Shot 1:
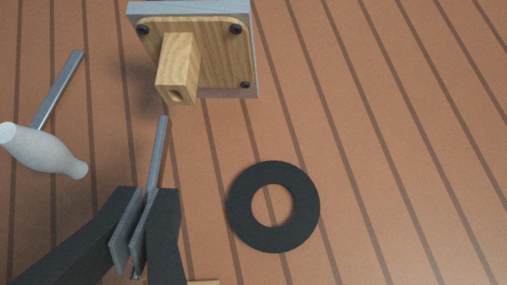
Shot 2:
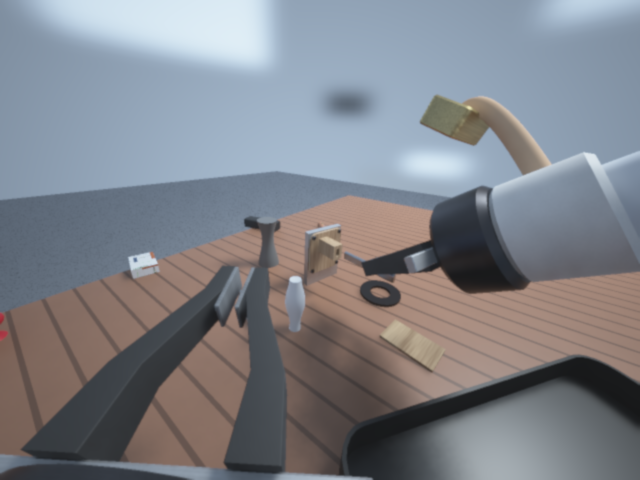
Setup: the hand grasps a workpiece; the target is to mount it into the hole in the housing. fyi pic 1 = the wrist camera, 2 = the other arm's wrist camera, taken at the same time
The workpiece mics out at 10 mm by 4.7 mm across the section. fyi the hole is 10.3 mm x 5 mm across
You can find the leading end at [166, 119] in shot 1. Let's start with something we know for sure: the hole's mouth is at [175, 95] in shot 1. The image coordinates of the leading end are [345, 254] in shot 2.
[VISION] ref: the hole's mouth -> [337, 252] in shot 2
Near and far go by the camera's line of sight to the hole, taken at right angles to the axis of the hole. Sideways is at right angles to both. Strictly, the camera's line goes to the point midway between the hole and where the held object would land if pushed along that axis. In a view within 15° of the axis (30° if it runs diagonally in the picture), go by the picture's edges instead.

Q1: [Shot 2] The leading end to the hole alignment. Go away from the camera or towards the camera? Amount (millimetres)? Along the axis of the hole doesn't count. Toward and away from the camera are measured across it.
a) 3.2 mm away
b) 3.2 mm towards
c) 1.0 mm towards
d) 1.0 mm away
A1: a
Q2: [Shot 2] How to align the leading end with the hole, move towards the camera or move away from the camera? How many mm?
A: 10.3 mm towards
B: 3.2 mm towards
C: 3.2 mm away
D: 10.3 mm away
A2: C
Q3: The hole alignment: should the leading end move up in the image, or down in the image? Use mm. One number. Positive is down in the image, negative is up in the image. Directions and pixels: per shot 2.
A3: 1.6
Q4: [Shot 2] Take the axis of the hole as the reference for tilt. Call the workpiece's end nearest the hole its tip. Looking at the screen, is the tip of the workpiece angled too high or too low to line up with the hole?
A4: Too low
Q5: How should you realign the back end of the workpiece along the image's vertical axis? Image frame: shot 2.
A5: Tilt it down
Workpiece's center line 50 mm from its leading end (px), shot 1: [146, 229]
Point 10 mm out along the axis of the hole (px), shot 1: [172, 114]
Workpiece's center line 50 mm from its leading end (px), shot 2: [378, 271]
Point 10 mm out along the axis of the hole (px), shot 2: [343, 255]
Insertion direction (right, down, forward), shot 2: [-0.63, -0.33, 0.71]
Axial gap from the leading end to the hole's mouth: 14.0 mm
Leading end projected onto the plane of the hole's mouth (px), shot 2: [337, 250]
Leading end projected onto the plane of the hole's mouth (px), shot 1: [170, 92]
